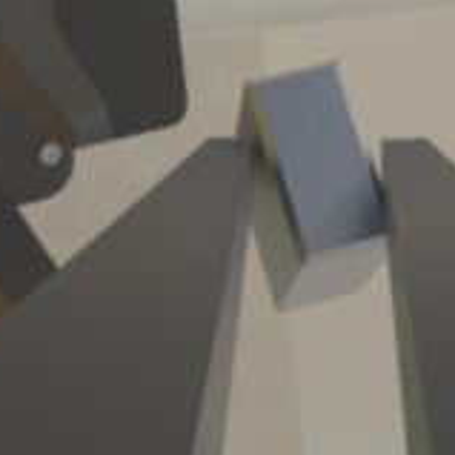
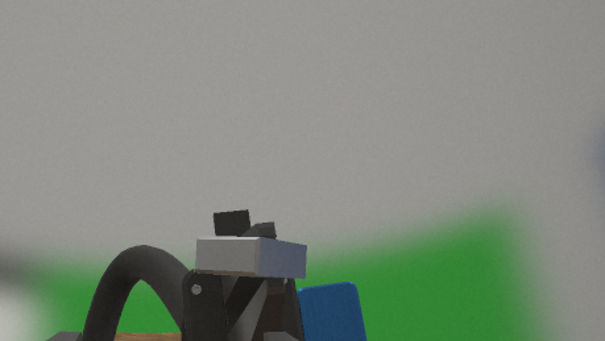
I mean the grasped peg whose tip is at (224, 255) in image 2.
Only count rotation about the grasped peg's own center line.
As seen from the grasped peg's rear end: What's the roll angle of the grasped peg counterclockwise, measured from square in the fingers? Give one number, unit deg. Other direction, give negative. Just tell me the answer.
17
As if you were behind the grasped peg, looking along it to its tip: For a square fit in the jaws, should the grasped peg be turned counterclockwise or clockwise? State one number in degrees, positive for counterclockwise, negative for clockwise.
-17
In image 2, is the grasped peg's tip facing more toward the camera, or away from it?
Toward
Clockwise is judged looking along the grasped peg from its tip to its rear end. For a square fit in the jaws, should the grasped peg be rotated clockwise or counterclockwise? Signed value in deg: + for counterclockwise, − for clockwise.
17
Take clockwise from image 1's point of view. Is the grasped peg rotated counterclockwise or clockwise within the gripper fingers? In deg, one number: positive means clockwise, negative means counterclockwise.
-17
